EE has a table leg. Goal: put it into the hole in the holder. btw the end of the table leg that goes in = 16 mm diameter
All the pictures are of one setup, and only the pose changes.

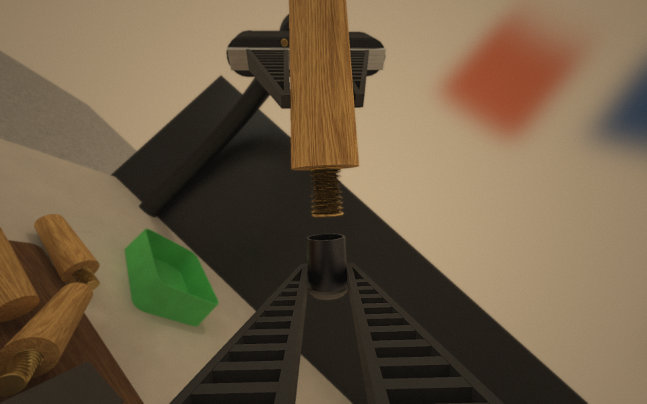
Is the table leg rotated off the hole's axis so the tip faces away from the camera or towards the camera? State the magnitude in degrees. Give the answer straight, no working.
0.4° away

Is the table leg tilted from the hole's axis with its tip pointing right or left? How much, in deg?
0.0°
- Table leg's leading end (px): (327, 215)

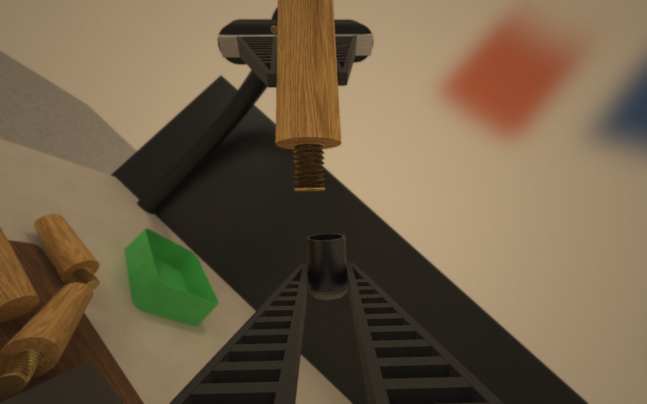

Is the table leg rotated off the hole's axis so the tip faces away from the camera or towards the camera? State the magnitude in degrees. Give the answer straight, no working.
1.6° towards

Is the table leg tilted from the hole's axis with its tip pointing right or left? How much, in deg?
1.6° left
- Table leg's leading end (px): (309, 190)

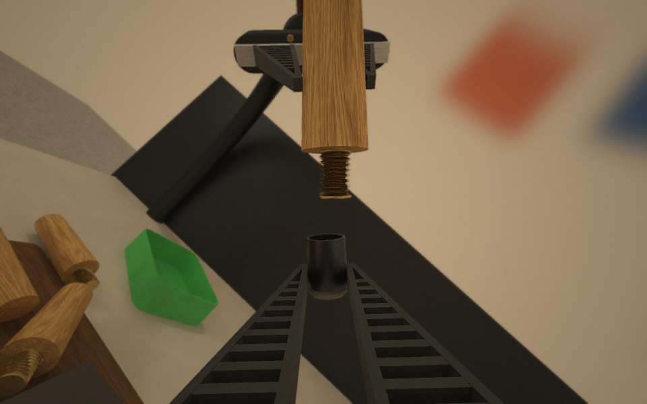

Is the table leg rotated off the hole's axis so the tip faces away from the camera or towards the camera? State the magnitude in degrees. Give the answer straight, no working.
1.7° away

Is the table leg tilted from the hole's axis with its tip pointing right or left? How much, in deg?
1.7° left
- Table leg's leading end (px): (335, 197)

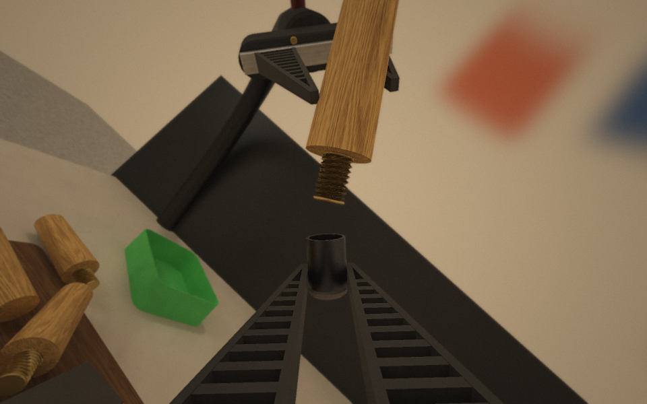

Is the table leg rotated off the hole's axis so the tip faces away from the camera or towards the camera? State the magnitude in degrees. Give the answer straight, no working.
3.0° towards

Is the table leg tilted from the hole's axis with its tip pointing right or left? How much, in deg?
14.7° left
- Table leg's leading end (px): (328, 201)

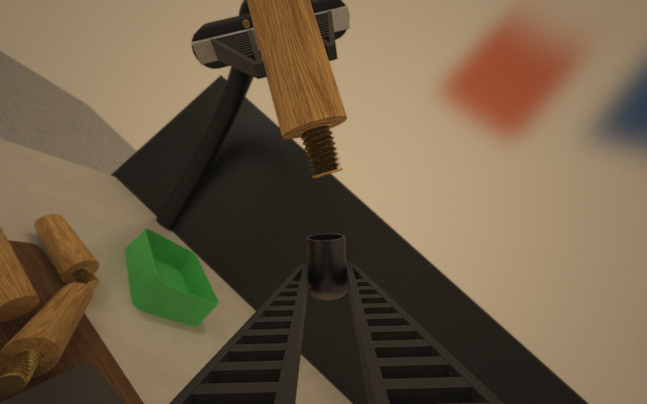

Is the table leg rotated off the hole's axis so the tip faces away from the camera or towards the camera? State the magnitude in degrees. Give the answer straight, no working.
2.5° away

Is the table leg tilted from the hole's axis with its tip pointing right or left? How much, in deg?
13.4° right
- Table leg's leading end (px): (327, 174)

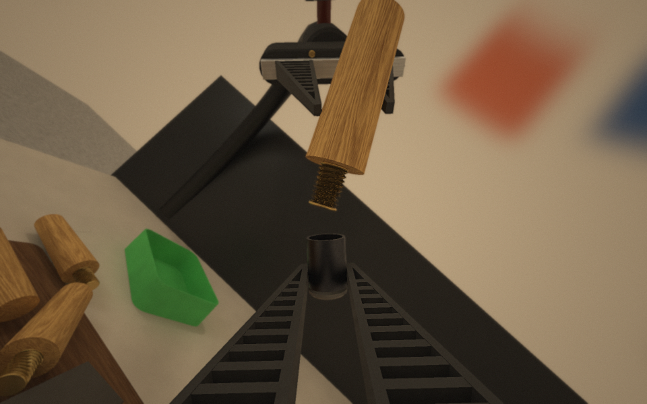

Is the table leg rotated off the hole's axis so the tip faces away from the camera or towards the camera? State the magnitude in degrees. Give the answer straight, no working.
2.5° towards

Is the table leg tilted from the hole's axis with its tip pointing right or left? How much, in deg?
19.5° left
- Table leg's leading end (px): (322, 207)

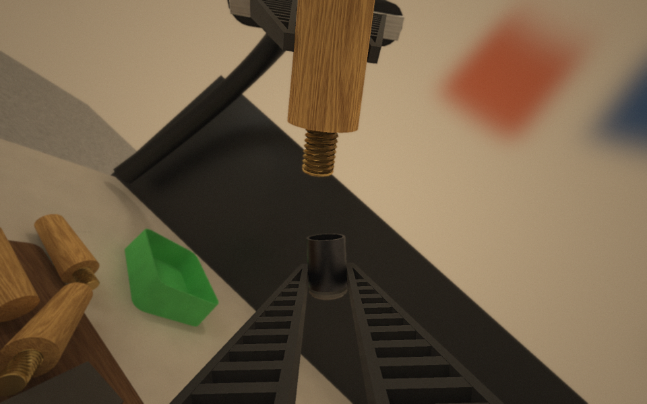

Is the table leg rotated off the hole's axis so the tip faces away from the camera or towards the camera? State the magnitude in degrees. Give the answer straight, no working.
24.4° away

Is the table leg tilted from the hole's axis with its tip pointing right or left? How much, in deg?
8.7° left
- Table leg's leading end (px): (317, 171)

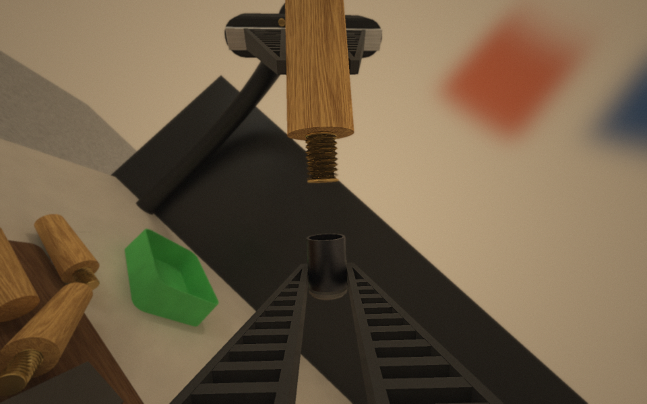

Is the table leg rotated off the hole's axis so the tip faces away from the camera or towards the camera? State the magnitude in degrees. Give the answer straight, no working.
0.0°

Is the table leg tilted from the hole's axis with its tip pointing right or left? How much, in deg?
0.0°
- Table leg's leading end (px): (323, 182)
